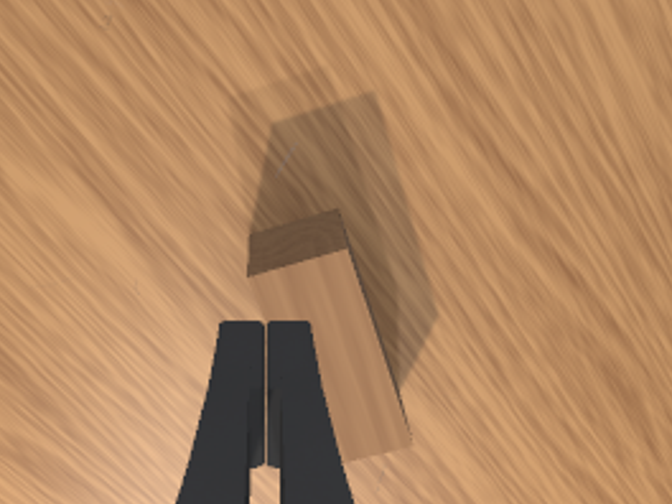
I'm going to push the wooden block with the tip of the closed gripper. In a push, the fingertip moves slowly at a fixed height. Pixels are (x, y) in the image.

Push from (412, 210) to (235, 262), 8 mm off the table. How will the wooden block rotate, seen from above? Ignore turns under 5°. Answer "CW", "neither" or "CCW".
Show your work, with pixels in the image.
In the image, it goes mostly left.
The center of mass is at (332, 341). Projected to the push's height, it's at (331, 333).
The push's line passes above the center of mass.
Pushing left, above the center of mass, turns it counterclockwise.
Answer: CCW
